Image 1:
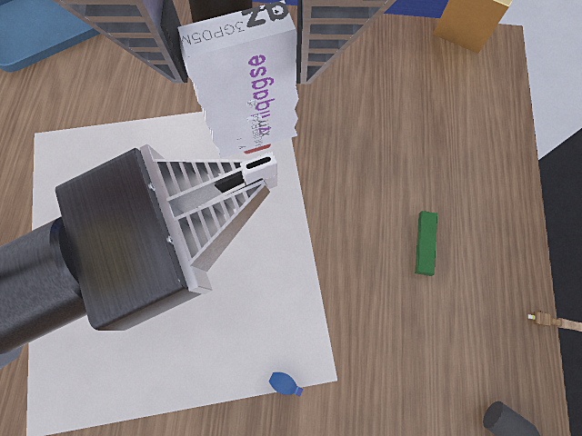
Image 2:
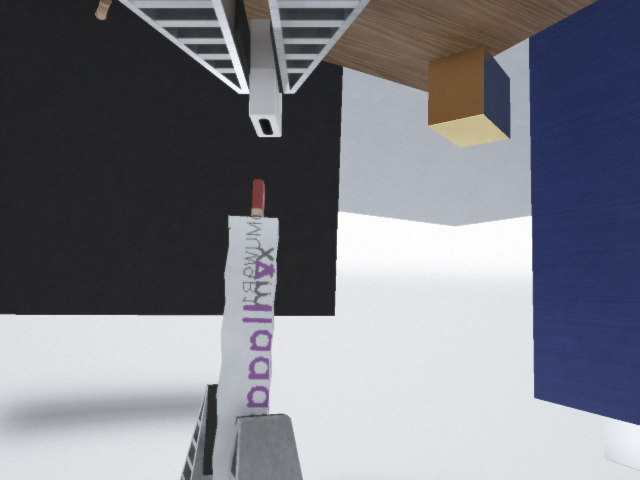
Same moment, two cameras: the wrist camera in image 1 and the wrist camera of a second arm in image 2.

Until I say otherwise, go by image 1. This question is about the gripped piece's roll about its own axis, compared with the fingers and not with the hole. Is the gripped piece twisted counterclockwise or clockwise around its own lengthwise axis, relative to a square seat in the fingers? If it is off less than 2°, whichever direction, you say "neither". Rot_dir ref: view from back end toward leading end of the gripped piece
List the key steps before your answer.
Across its leading end, its midline runs from [244, 152] to [269, 144]
Square in the fingers, that would run from [243, 148] to [270, 148]
So it's rolled about 19° counterclockwise
So: Counterclockwise

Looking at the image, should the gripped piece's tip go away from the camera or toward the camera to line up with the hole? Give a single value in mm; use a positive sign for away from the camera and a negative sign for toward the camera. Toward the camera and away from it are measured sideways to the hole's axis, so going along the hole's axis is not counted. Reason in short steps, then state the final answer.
Image 1: leading end at [257, 148], hole at [258, 162]
Image 2: leading end at [259, 185], hole at [266, 127]
Let g be the gap along the axis, d the offset away from image 1's camera, and s the offset to the right in image 1
s ≈ 0.4 mm
In image 1 it looks 7.0 mm out along the axis: 0.47 g + 0.88 d = 7.0
In image 2 it looks 17.1 mm out along the axis: 0.94 g + 0.04 d + 0.34 s = 17.1
Solving: g = 18.1 mm, d = -1.7 mm
So: 1.7

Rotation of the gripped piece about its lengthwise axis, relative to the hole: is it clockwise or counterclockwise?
Clockwise

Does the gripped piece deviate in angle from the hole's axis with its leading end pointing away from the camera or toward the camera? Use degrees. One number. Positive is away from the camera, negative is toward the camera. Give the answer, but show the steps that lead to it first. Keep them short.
Leading end at [257, 148]
50 mm back along its center line: [246, 86]
If it were straight, that would be at [247, 82]
The difference has a component of 4.6 px toward the camera
At about 2.19 px/mm, that's 4.6 / 2.19 = 2.1 mm
Its back end leans asin(2.1 / 50) = 2° that way, so its leading end points away from the camera
So: 2
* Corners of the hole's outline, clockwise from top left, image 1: [245, 164], [269, 155], [271, 160], [247, 169]
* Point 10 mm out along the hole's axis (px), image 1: [257, 153]
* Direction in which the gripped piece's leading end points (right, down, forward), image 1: [-0.01, 0.30, 0.95]
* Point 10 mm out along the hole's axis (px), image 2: [265, 158]
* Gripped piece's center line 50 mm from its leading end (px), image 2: [249, 353]
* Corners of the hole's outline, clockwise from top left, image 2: [257, 118], [268, 118], [274, 134], [263, 134]
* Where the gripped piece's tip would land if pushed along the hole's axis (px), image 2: [260, 127]
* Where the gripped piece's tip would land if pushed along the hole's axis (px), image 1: [259, 165]
